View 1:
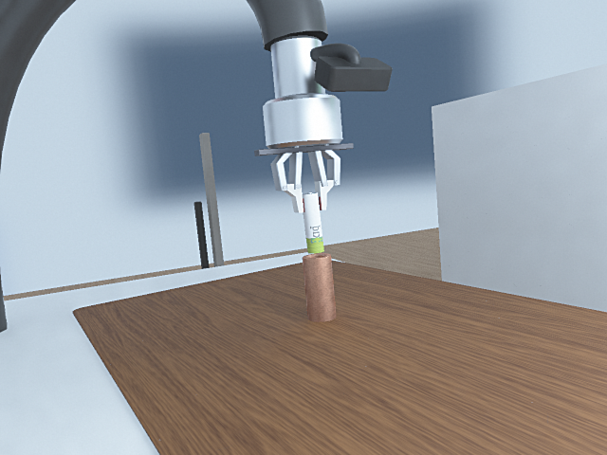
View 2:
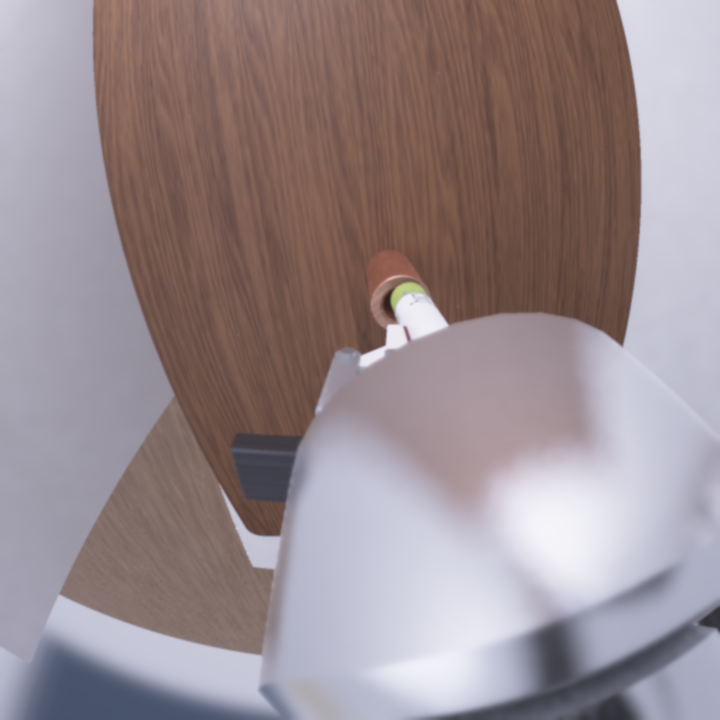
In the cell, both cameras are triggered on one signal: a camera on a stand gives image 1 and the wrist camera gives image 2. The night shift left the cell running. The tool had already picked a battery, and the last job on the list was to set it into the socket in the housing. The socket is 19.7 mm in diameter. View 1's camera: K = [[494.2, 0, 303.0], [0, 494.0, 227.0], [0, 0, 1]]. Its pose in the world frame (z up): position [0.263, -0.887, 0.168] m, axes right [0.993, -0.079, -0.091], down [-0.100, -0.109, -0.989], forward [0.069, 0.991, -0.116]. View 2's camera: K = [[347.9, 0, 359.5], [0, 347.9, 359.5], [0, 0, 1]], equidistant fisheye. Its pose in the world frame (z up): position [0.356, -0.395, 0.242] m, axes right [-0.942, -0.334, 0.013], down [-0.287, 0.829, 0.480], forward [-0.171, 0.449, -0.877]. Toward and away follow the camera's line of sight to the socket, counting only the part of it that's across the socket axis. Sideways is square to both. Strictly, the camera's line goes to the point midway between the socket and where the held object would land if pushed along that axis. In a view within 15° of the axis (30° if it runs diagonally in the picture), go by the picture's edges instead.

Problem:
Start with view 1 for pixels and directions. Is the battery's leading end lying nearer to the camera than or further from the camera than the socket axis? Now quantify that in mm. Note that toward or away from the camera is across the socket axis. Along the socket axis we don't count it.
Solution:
nearer, 5.8 mm

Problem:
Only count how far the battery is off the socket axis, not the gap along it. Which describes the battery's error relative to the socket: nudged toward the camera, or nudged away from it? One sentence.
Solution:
It's nudged toward the camera.

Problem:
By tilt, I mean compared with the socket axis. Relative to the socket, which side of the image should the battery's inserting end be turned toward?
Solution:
Left

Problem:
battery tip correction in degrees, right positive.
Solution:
-2
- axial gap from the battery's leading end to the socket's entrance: 5.3 mm
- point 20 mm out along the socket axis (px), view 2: [407, 319]
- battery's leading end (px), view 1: [316, 252]
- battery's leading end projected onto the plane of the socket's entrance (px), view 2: [407, 296]
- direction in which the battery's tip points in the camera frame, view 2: [-0.04, -0.48, 0.87]
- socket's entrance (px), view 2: [401, 305]
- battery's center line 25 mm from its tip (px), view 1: [313, 229]
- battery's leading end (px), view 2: [408, 299]

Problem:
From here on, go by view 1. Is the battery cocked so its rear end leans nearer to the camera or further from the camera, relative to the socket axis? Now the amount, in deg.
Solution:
nearer, 1°
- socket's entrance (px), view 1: [316, 255]
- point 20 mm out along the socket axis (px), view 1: [314, 238]
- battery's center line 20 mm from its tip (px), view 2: [416, 314]
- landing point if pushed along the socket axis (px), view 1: [316, 256]

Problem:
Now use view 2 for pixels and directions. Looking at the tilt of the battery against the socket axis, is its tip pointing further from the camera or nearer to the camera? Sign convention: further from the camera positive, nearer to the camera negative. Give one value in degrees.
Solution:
-1
